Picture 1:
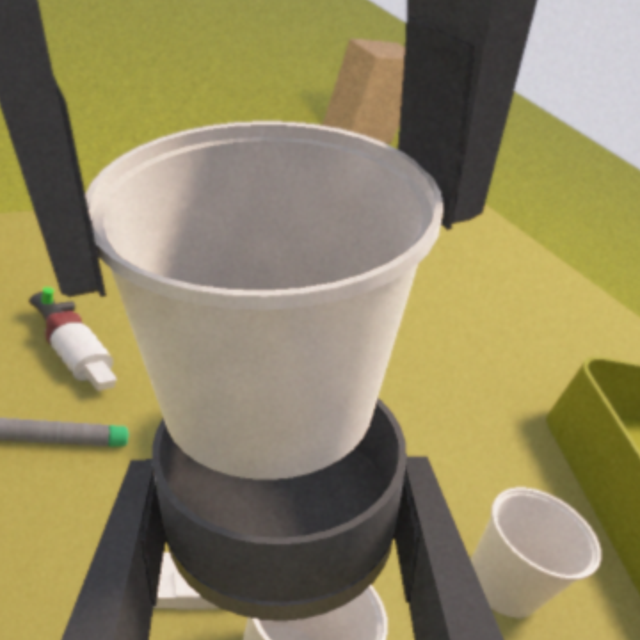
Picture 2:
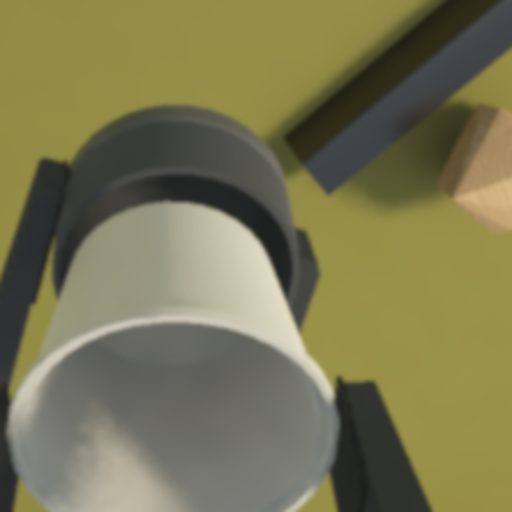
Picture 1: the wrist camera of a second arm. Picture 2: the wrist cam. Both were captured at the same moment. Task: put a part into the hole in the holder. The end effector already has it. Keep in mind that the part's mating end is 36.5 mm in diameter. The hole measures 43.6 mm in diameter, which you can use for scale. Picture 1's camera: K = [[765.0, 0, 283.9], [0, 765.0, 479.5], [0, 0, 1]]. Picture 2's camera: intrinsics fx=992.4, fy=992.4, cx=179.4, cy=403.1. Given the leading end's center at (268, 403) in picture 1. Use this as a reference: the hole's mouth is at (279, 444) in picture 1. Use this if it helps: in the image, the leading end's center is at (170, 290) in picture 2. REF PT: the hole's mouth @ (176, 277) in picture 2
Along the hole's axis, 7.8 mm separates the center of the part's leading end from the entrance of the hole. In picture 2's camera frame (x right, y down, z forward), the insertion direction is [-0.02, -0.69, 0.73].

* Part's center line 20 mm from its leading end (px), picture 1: (265, 308)
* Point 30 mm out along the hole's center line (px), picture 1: (277, 304)
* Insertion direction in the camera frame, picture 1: [0.00, 0.68, 0.73]
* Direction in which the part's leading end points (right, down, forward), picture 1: [0.00, 0.68, 0.73]
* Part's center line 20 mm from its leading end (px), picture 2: (172, 363)
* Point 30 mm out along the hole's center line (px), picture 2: (179, 385)
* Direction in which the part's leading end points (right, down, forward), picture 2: [-0.02, -0.69, 0.73]
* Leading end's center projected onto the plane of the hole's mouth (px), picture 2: (170, 265)
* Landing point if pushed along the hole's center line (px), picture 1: (268, 435)
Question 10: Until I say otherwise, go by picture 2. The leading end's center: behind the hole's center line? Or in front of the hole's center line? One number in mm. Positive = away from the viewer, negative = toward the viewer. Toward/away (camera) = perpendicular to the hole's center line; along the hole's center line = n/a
-2.8
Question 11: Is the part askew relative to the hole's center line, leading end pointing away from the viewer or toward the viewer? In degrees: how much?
0 deg
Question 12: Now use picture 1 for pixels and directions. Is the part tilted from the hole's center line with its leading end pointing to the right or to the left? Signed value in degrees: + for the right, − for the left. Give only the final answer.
0
